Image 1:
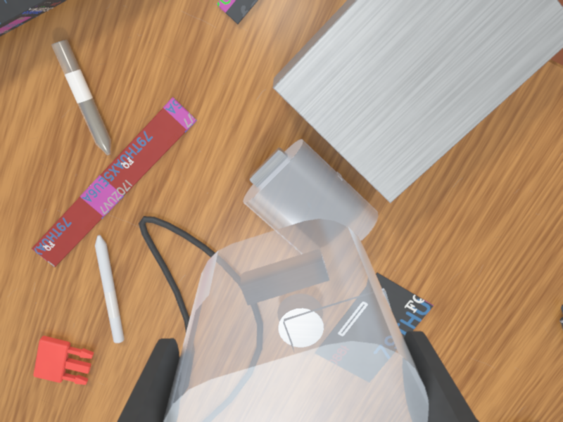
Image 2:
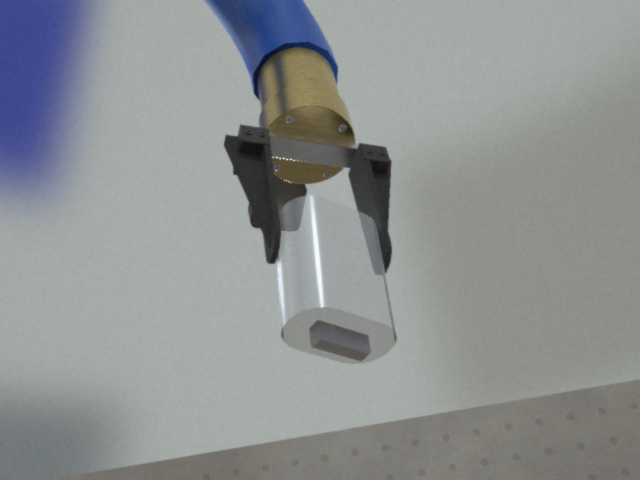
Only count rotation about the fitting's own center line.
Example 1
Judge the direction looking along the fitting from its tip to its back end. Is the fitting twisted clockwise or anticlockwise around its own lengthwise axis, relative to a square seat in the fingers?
Clockwise
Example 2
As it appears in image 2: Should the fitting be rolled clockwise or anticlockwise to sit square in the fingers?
Anticlockwise
